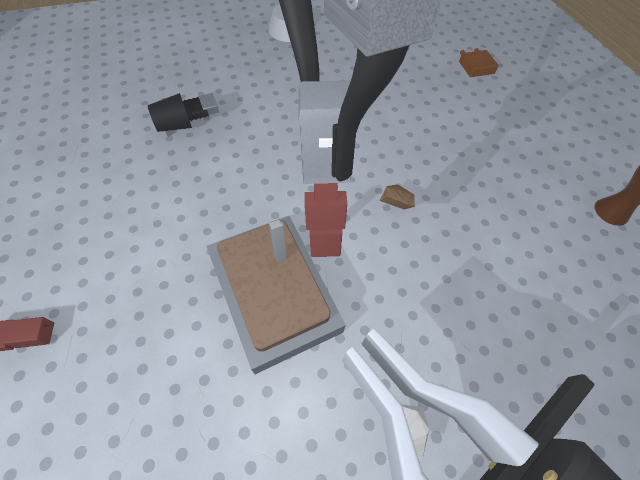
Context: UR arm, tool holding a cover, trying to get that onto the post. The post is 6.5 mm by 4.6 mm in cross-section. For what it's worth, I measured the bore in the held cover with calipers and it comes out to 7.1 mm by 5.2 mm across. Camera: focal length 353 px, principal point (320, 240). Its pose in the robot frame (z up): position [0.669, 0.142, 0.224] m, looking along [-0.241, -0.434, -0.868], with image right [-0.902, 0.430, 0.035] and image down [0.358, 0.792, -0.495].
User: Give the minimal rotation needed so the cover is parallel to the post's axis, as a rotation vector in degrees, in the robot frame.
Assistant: [-5, 0, 0]
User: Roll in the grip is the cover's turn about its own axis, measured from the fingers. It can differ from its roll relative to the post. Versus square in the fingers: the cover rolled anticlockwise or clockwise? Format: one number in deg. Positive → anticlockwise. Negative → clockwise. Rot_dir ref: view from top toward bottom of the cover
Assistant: -23
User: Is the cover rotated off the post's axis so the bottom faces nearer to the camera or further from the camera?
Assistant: nearer
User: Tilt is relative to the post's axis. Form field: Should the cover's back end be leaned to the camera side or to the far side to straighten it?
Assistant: The back end should be leaned 4° to the camera side.
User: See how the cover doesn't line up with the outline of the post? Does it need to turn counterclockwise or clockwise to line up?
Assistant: counterclockwise
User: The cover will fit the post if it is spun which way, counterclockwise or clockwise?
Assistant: counterclockwise
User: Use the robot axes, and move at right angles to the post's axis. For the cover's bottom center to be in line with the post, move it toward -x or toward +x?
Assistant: +x
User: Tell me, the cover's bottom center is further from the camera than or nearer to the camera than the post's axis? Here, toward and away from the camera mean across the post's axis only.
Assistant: nearer
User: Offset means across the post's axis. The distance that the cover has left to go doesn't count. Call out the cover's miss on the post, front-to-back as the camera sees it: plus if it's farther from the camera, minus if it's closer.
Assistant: -20.9 mm
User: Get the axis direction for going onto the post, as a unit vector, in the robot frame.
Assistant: [0.00, 0.00, -1.00]
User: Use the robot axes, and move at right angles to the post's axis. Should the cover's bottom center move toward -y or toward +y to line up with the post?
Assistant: -y
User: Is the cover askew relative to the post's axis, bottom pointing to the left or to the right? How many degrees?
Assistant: right, 2°
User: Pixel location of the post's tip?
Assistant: (275, 222)
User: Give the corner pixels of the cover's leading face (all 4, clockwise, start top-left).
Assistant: (310, 236), (339, 235), (340, 256), (310, 257)
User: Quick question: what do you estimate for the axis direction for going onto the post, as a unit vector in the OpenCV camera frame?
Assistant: [-0.03, 0.50, 0.87]
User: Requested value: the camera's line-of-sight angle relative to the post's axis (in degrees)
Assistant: 33°
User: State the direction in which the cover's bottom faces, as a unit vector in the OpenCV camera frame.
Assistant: [0.01, 0.56, 0.83]
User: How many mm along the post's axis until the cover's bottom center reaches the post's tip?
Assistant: 11.0 mm
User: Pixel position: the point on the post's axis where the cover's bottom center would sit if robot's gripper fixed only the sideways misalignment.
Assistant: (274, 210)
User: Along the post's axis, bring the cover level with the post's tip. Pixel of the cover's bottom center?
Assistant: (324, 256)
